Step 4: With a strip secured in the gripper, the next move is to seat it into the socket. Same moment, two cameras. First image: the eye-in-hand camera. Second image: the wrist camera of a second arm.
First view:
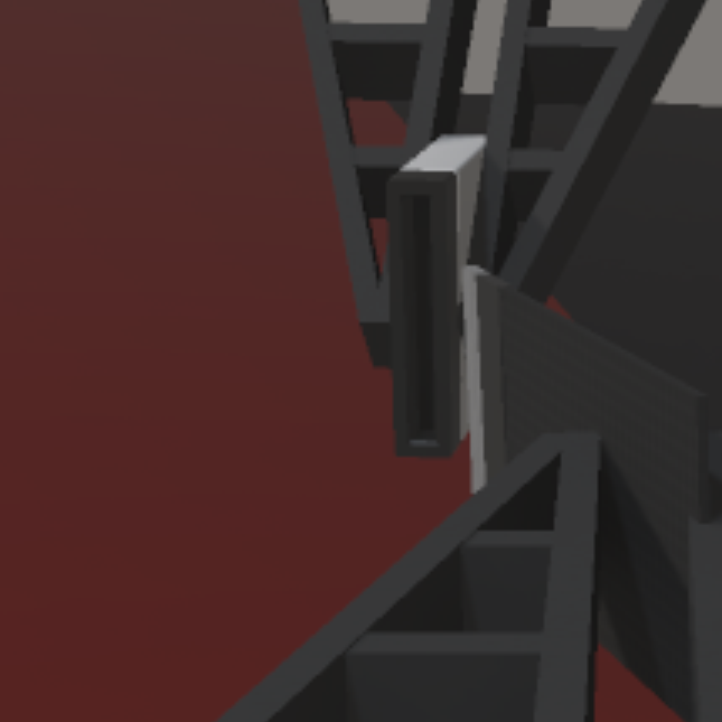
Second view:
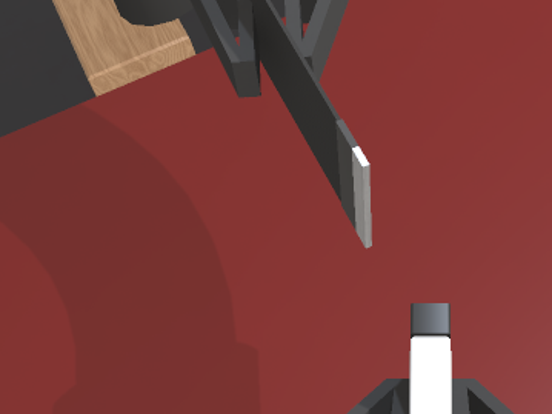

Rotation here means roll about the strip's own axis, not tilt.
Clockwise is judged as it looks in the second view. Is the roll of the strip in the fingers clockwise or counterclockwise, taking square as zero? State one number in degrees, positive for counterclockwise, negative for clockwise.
-2
